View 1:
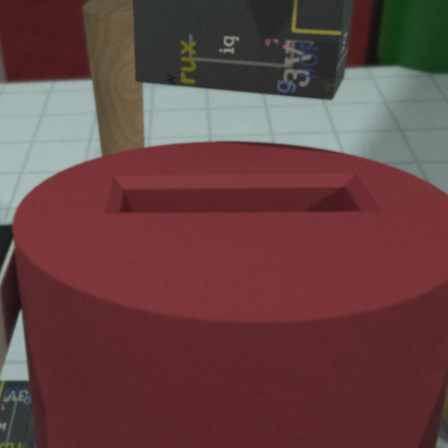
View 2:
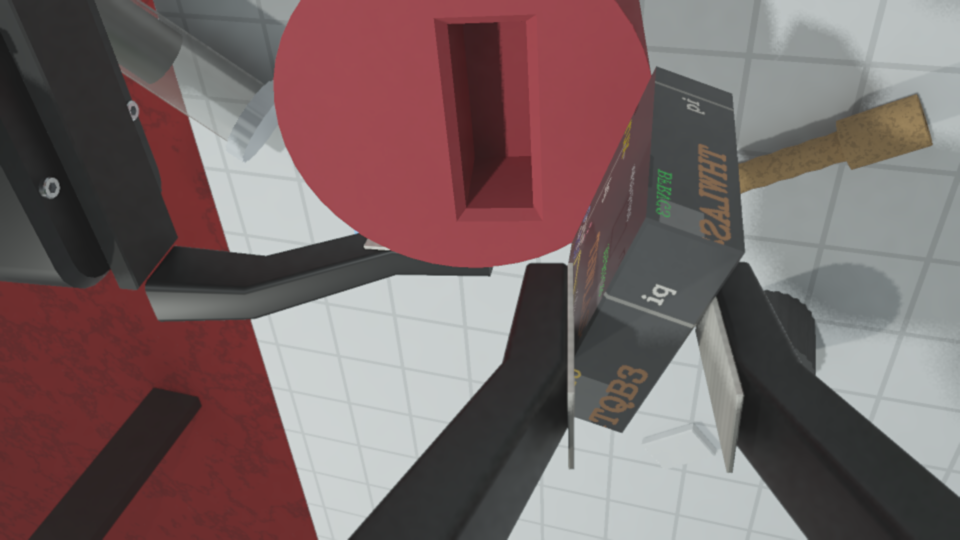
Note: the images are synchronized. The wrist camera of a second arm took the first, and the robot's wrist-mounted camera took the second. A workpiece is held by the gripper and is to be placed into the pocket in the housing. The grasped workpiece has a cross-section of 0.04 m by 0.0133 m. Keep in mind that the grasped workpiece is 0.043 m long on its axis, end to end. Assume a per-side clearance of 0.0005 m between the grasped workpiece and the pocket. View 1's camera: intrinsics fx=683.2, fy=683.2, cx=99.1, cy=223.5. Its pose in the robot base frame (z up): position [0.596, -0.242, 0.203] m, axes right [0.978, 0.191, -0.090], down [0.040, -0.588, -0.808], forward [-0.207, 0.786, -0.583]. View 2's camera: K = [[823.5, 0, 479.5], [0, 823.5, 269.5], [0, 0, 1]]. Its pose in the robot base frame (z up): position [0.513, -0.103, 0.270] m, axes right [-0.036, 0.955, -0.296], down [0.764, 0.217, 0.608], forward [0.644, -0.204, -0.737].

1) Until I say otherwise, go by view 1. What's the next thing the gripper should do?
Swing the workpiece's back end 6° to the far side, pivoting on its leading end. Twist it 20° counterclockwise, as seen from its back end. Shift the workpiece 0.5 mm right and 28.3 mm to the near side. Then guide it straight in.
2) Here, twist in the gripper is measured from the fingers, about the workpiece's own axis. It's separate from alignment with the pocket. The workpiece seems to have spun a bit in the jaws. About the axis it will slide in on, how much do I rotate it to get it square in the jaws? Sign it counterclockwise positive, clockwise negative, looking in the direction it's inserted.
20°
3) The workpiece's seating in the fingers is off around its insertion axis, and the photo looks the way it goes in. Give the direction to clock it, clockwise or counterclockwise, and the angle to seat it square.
counterclockwise, 20°
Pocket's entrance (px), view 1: [236, 192]
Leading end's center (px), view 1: [237, 81]
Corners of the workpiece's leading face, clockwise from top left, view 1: [138, 82], [159, 65], [341, 80], [330, 100]
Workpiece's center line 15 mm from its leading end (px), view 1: [240, 6]
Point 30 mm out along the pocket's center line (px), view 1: [242, 15]
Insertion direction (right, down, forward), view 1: [0.05, 0.91, 0.40]
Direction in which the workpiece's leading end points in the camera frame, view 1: [0.06, 0.87, 0.50]
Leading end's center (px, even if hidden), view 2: [645, 173]
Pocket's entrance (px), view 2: [492, 128]
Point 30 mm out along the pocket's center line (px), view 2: [479, 219]
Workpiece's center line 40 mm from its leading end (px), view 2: [633, 327]
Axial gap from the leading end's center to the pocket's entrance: 13.5 mm
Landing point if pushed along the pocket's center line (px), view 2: [640, 134]
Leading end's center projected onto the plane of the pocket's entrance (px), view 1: [235, 144]
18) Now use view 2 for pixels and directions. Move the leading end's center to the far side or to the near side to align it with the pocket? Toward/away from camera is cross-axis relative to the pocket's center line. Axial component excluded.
Near side
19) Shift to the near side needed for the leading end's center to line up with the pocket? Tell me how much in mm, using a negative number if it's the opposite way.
1.7
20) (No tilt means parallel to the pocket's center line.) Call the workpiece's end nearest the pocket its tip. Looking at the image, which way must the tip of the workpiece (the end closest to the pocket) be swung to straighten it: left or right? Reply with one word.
left
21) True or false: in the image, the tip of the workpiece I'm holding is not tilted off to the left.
True
